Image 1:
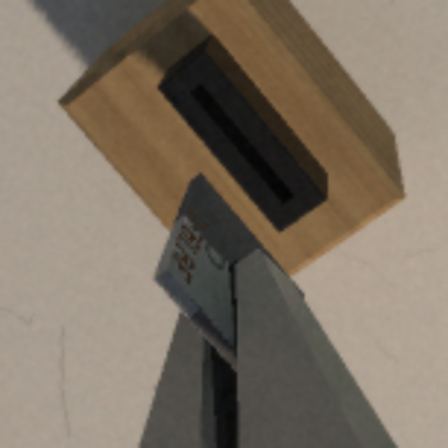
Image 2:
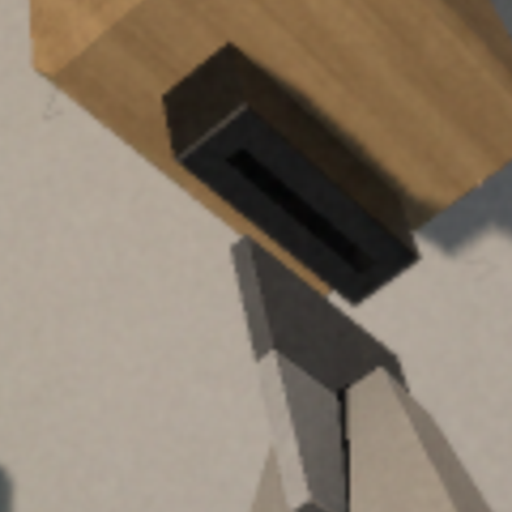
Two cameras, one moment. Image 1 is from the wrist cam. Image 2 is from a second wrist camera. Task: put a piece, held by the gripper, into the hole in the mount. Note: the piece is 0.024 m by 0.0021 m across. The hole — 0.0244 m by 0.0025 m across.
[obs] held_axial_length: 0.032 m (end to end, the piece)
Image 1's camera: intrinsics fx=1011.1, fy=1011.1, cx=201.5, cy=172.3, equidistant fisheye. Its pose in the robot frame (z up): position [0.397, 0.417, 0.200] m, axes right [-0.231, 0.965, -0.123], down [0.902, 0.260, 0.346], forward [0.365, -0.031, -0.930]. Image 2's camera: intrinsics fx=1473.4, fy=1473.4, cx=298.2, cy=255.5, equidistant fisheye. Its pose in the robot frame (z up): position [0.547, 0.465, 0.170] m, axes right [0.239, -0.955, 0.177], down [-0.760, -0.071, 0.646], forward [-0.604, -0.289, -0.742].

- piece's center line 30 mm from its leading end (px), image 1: [227, 340]
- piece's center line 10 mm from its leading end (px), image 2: [337, 375]
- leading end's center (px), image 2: [317, 302]
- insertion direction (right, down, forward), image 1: [0.12, -0.35, 0.93]
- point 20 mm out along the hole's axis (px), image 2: [339, 337]
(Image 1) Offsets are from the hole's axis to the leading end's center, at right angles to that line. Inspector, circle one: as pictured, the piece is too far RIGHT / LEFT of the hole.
Right
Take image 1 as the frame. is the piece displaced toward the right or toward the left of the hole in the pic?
toward the right
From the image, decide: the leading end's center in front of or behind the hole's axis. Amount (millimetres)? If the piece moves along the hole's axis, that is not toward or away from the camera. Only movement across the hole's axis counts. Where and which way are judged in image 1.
behind, 6.1 mm
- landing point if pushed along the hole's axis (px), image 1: [258, 184]
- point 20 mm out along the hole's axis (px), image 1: [231, 189]
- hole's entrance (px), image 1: [242, 144]
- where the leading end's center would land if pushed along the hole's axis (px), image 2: [280, 168]
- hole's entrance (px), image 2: [304, 213]
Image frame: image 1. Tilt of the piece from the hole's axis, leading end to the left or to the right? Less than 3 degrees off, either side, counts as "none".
none
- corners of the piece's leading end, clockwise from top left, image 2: [229, 245], [246, 232], [397, 355], [381, 366]
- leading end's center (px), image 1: [248, 237]
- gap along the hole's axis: 21.7 mm
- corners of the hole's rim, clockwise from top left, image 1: [189, 92], [201, 83], [294, 196], [283, 204]
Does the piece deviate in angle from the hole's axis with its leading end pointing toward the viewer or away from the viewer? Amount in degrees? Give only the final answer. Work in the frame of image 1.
0 degrees
